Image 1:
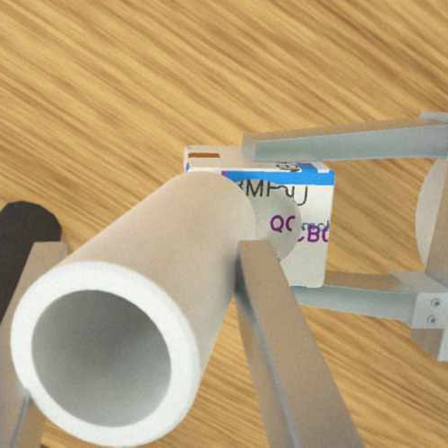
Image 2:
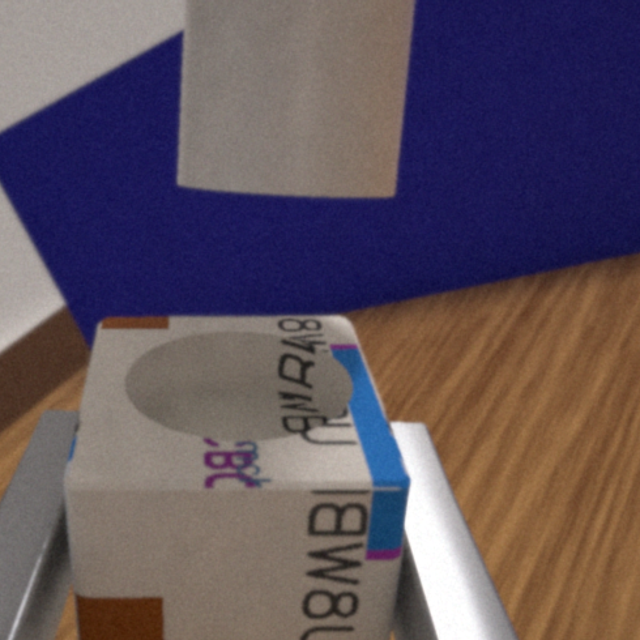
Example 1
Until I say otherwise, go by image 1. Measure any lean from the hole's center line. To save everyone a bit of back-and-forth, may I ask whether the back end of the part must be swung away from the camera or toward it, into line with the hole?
Away
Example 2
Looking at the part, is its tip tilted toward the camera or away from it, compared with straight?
away
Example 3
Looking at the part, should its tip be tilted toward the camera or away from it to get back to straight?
toward
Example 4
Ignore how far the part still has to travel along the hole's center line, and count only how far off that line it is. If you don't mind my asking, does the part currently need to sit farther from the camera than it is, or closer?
farther
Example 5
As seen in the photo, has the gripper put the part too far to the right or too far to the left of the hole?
It has put it too far to the left.
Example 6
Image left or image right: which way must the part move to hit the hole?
Image right
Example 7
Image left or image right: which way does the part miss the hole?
Image left
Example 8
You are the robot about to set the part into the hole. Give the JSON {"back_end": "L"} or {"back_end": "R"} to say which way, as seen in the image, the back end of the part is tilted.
{"back_end": "L"}
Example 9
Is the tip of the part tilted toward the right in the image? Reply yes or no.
yes
